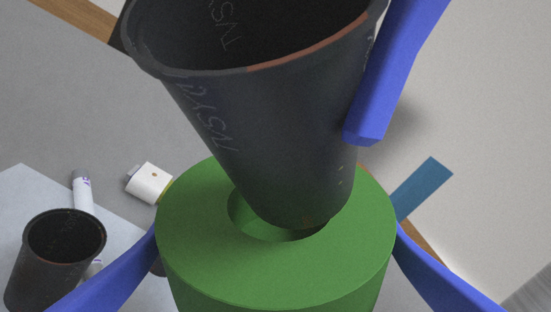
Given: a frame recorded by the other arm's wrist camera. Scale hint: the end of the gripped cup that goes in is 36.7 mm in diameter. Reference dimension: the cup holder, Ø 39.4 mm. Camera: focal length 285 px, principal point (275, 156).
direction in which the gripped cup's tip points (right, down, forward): [0.18, 0.56, 0.81]
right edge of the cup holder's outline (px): (332, 203)
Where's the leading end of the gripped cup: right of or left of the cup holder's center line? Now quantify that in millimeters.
5.7 mm right
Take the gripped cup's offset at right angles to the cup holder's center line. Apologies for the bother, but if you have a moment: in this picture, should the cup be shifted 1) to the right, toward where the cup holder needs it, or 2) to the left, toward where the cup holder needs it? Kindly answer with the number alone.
2
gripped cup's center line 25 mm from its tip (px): (284, 128)
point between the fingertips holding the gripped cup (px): (275, 110)
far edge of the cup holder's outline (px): (281, 171)
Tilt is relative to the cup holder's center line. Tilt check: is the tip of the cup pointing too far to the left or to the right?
right
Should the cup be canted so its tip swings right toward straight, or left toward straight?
Left
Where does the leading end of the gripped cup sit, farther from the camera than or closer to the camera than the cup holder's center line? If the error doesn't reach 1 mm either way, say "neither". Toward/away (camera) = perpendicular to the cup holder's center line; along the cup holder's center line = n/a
closer
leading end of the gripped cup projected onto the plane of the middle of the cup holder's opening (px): (295, 209)
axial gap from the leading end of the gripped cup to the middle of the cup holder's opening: 14.8 mm
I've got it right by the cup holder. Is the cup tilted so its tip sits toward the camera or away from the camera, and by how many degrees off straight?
Tip away from the camera, 25°
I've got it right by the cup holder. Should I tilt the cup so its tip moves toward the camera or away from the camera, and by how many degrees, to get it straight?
Tip toward the camera, 25°
